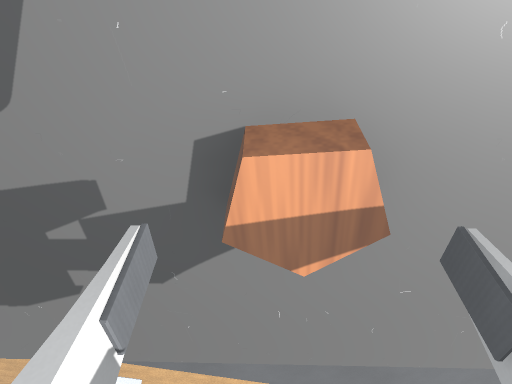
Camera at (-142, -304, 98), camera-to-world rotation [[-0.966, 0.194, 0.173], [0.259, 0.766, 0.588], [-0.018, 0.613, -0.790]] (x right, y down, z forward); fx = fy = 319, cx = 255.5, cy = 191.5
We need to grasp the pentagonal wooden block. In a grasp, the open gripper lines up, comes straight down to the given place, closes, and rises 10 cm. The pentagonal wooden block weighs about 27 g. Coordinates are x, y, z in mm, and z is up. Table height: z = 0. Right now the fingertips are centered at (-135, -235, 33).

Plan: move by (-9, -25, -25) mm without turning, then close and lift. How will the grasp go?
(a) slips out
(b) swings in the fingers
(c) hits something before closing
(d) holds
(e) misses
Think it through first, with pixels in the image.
Open fingertips: (167, 119) and (450, 120)
Their height above the table: 8 mm
Way in: clear.
The fingers overlap it by 12 mm from their tips.
Width at the pads: 37 mm
Once gripped, the pads press on it about 20° from head-on.
Weight: about 27 g
Center of mass: (302, 199), 24 mm horizontally from the middle of where it's gripped
The pads can hold that.
Answer: d
